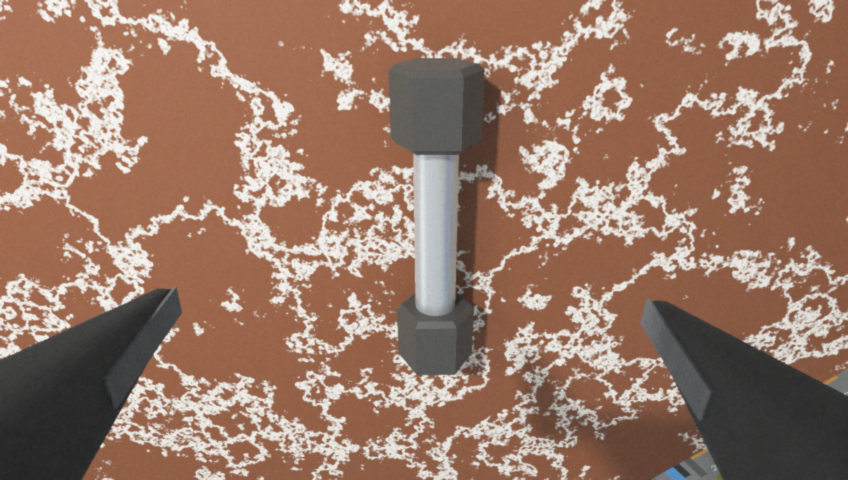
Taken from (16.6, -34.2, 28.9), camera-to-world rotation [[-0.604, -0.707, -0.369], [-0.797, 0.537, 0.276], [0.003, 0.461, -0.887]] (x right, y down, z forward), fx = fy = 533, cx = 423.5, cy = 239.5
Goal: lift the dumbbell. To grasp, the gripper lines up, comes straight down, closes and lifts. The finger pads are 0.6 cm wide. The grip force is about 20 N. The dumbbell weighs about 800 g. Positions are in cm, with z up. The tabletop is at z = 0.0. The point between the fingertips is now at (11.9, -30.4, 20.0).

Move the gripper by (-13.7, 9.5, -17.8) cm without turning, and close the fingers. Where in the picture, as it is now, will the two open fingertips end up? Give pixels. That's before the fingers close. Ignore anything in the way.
(358, 361) and (503, 364)

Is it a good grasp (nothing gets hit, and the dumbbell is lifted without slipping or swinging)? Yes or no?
No
